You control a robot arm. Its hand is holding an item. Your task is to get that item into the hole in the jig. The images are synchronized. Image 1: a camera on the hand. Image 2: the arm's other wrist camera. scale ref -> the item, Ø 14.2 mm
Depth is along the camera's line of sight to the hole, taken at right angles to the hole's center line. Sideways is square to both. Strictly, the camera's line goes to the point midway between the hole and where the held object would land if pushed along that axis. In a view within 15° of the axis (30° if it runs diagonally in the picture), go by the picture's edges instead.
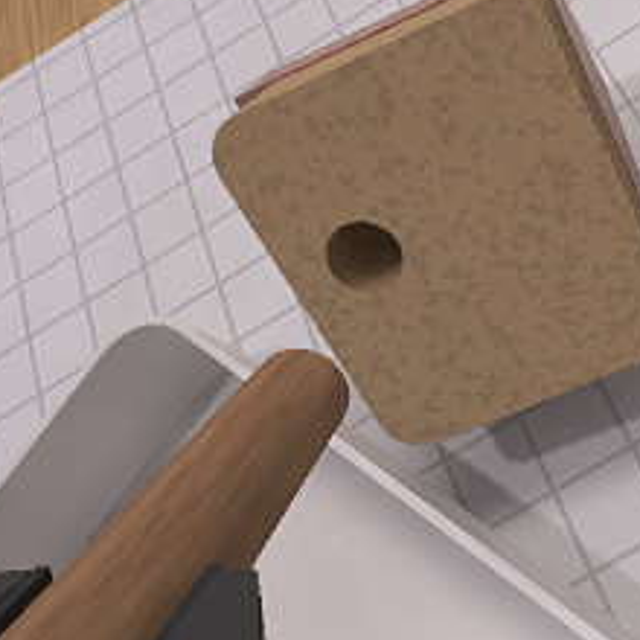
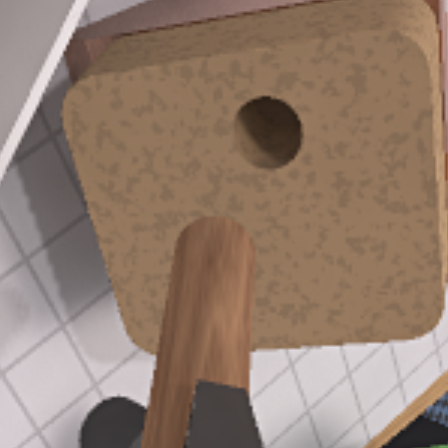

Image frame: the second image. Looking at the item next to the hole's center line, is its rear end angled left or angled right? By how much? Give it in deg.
8.6 degrees right
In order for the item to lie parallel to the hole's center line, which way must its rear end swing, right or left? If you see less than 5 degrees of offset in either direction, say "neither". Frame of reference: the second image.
Left
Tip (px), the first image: (301, 393)
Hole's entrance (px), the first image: (364, 257)
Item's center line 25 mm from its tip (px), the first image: (243, 469)
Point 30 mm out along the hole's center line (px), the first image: (331, 324)
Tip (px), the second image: (215, 254)
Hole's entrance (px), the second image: (267, 134)
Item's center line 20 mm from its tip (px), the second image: (208, 315)
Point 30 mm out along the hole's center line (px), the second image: (240, 193)
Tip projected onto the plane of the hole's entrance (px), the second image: (267, 138)
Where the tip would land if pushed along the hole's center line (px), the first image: (368, 256)
